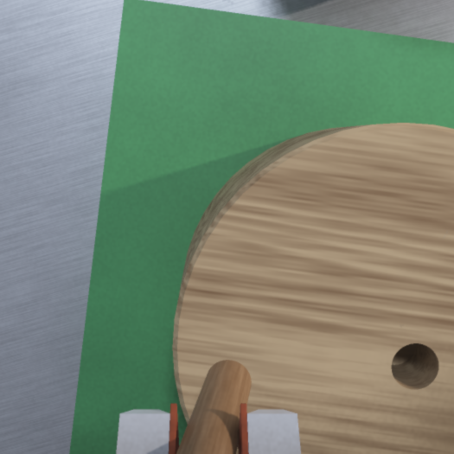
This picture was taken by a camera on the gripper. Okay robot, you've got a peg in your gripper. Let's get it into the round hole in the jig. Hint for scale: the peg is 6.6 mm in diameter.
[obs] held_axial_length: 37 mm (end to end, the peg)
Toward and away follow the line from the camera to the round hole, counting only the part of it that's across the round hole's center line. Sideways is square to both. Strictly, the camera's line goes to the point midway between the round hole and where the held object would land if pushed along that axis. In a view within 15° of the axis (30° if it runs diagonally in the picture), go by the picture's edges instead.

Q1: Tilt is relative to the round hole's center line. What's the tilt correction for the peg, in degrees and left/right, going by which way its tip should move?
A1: 9.0° left

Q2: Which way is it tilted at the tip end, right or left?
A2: right

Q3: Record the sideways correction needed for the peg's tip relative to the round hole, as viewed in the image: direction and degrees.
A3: Left, 9.0°

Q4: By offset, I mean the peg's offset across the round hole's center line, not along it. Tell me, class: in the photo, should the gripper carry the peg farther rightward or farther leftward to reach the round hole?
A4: It should carry it farther rightward.

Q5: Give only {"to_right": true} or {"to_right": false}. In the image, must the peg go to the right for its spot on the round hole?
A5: {"to_right": true}

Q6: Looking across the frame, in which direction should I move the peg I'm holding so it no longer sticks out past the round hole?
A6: To the right.

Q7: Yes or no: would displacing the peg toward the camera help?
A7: No

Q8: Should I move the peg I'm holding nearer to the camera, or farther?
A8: I should move it farther.
